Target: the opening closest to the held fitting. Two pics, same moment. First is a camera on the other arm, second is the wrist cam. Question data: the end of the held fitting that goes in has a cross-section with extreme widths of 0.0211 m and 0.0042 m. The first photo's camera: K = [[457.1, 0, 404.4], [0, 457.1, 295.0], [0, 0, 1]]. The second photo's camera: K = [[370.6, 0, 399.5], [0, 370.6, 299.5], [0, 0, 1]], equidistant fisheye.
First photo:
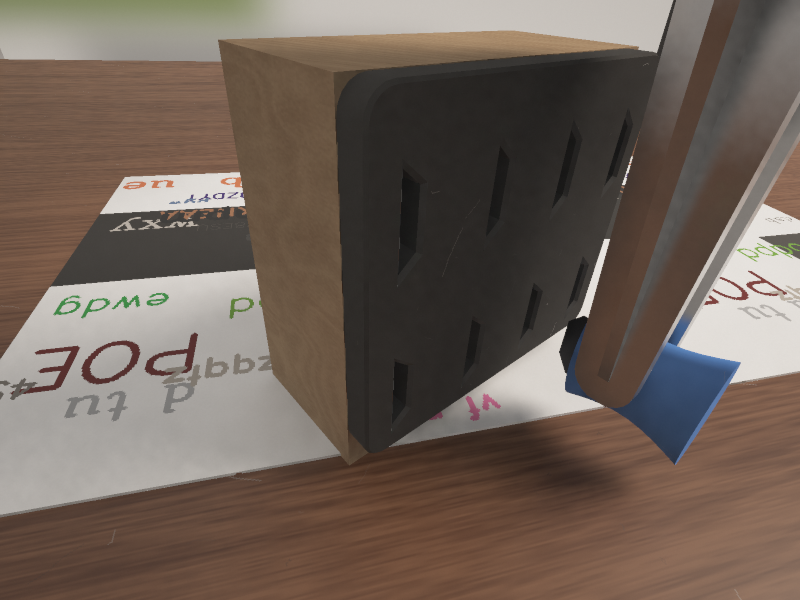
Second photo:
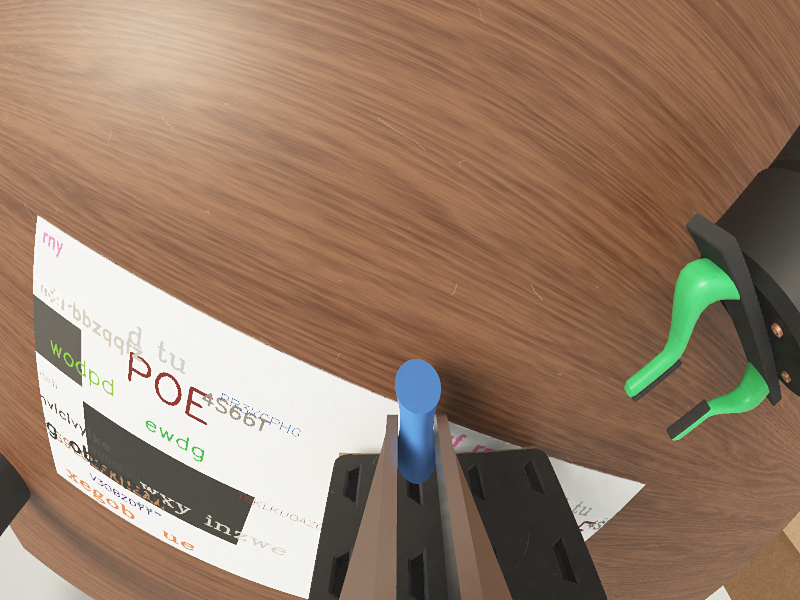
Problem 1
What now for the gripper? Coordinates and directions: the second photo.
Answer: It's lined up and straight, so guide it straight in.
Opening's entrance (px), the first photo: (531, 314)
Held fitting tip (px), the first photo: (565, 335)
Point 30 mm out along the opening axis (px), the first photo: (623, 368)
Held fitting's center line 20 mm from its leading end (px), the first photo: (631, 373)
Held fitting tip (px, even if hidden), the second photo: (415, 463)
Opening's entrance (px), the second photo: (414, 483)
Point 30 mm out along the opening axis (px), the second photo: (416, 429)
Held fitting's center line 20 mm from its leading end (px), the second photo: (416, 425)
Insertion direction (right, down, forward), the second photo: [0.00, 0.94, 0.34]
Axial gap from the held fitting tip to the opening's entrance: 12.3 mm
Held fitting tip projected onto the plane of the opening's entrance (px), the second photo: (414, 483)
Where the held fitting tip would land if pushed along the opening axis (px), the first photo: (531, 315)

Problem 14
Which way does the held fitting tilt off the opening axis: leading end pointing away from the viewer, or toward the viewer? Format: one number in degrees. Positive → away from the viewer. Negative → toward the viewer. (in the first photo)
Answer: 0
